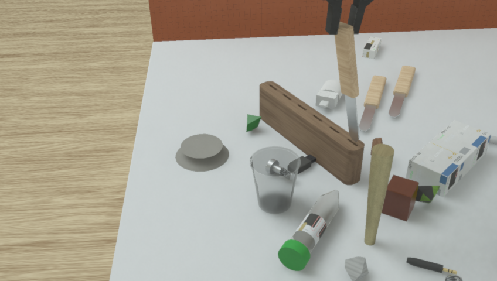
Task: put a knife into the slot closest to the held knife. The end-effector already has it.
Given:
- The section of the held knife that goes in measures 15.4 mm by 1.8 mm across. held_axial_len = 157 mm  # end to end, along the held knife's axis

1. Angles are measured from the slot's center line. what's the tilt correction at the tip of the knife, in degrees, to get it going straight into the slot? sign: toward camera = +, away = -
+6°
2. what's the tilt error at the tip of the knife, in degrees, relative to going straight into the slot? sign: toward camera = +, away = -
-6°
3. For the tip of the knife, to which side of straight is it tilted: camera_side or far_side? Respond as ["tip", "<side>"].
["tip", "far_side"]
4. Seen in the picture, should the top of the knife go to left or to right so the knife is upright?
right
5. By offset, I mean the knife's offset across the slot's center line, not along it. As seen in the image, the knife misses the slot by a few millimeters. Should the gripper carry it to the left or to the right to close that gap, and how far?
To the left, 2 mm
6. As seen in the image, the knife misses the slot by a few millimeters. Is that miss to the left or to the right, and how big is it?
To the right, 2 mm
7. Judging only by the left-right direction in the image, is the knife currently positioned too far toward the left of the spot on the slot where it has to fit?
No
